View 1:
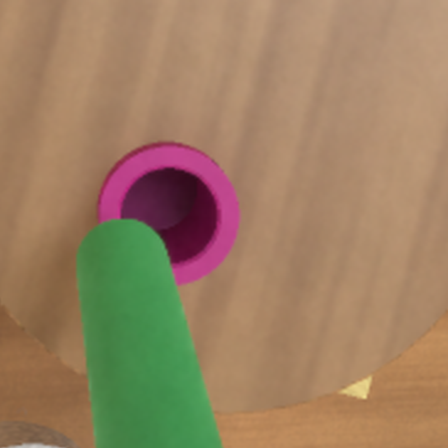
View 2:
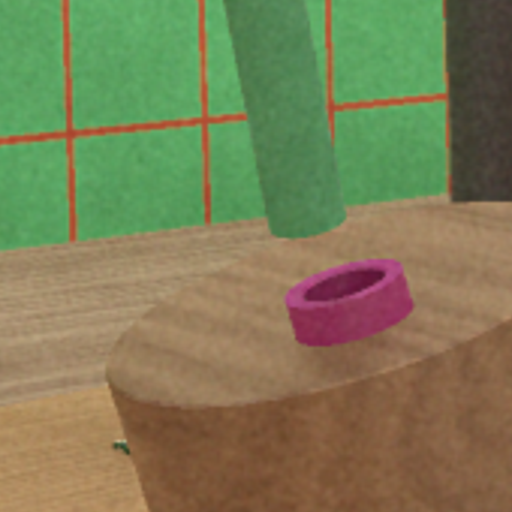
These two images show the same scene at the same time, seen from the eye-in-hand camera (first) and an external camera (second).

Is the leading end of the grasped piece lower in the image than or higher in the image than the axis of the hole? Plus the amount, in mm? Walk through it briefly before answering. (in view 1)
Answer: Tip at (121,263), hole at (169,216)
Gap along the axis ≈ 11.3 mm
Pushed straight in, it lands at (117,247)
Its miss has a component of 30.9 px down in the image
Scale that way ≈ 8.44 px/mm
Offset = 30.9 / 8.44 = 3.7 mm
Answer: Lower, 3.7 mm

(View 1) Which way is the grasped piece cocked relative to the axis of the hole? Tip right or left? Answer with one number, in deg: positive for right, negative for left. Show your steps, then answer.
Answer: Tip at (121,263)
30 mm back along its center line: (139,352)
If it were straight, that would be at (136,315)
The difference has a component of 3.7 px right
At about 10.51 px/mm, that's 3.7 / 10.51 = 0.4 mm
Its tail end leans asin(0.4 / 30) = 1° that way, so its tip points left
Answer: -1

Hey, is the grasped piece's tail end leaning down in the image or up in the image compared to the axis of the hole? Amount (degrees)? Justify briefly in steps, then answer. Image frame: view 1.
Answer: Tip at (121,263)
30 mm back along its center line: (139,352)
If it were straight, that would be at (136,315)
The difference has a component of 38.4 px down in the image
At about 10.37 px/mm, that's 38.4 / 10.37 = 3.7 mm
Its tail end leans asin(3.7 / 30) = 7° that way, so its tip points up in the image
Answer: Down, 7 degrees

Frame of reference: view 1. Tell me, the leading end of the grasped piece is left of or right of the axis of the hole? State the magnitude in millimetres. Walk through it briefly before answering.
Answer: Tip at (121,263), hole at (169,216)
Gap along the axis ≈ 11.3 mm
Pushed straight in, it lands at (117,247)
Its miss has a component of 51.6 px left
Scale that way ≈ 8.52 px/mm
Offset = 51.6 / 8.52 = 6.1 mm
Answer: Left, 6.1 mm

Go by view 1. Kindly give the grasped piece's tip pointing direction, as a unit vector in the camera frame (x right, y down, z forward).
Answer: [0.00, -0.20, 0.98]

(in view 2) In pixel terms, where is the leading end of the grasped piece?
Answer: (308,222)

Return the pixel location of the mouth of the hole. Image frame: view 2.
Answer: (343,282)

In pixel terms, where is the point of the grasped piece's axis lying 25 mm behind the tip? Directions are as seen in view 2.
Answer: (272,42)

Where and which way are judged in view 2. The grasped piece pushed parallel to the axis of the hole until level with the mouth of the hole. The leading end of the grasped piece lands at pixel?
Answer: (331,302)
